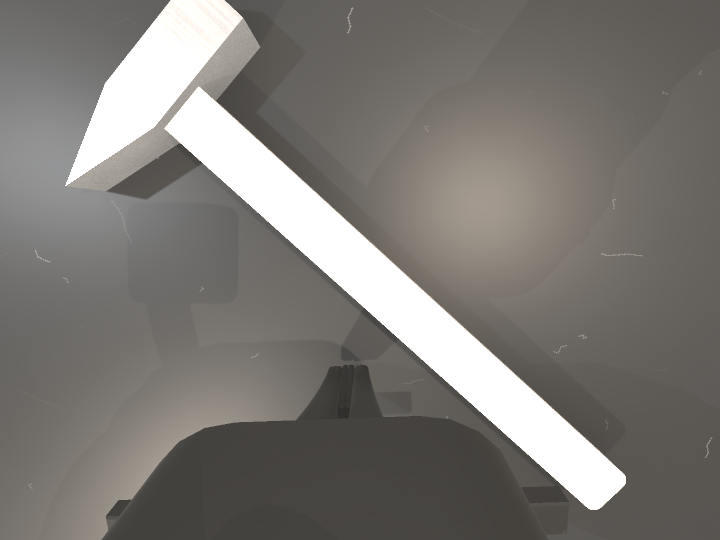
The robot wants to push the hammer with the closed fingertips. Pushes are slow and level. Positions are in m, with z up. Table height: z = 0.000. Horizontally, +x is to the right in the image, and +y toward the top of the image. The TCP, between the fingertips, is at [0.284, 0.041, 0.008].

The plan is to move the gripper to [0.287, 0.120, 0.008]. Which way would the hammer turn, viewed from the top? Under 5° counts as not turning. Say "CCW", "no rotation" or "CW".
CCW
